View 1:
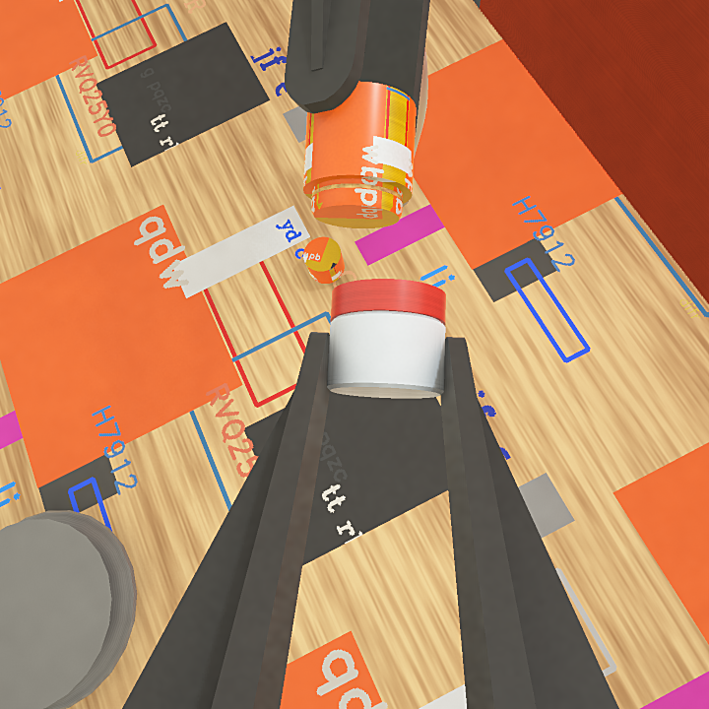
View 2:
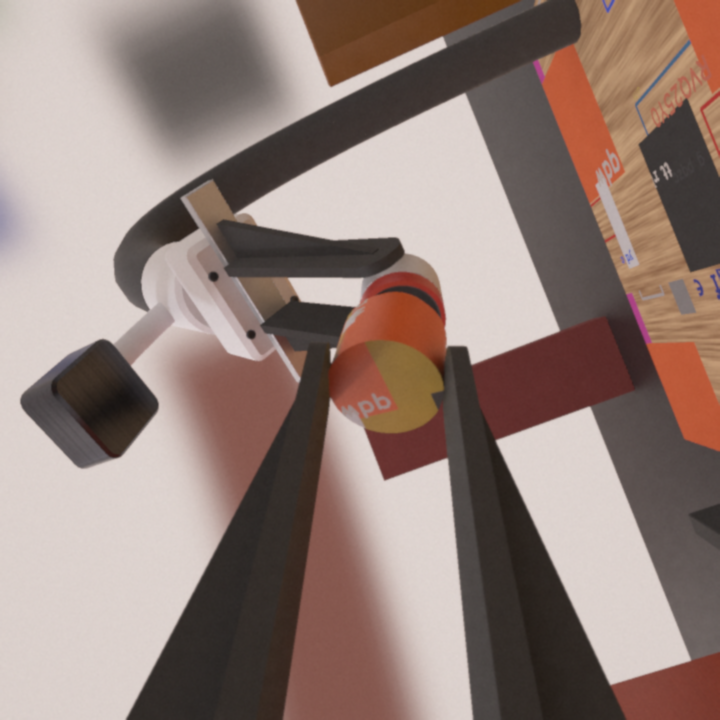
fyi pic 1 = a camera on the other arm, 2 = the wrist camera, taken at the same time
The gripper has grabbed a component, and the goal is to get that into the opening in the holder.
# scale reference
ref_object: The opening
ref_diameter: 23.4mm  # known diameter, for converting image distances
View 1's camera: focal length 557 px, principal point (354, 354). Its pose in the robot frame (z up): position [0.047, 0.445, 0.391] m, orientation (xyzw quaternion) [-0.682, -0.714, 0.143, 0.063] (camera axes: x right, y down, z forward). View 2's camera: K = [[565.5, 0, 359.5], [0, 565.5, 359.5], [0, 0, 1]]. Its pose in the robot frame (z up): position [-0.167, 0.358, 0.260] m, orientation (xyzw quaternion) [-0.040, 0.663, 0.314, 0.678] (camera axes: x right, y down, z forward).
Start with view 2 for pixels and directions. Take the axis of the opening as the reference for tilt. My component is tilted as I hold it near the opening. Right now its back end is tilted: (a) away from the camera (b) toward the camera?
a

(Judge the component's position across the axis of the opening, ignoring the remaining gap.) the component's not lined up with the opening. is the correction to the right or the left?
to the right

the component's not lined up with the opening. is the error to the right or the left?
to the left

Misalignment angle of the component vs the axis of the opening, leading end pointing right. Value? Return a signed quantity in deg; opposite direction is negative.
7

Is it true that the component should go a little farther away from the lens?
Yes

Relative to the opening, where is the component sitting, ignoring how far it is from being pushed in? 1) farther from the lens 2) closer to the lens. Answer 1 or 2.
2
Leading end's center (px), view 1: (356, 217)
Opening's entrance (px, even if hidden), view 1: (388, 295)
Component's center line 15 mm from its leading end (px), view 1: (359, 159)
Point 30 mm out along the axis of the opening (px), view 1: (393, 180)
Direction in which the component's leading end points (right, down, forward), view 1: [-0.05, 1.00, -0.03]
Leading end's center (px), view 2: (397, 327)
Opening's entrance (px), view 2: (401, 321)
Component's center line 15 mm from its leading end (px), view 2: (390, 358)
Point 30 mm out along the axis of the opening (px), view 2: (404, 372)
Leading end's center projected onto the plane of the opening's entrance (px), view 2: (396, 295)
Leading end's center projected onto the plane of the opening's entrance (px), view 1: (352, 296)

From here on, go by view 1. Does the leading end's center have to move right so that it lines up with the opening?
Yes

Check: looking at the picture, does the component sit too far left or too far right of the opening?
Too far left
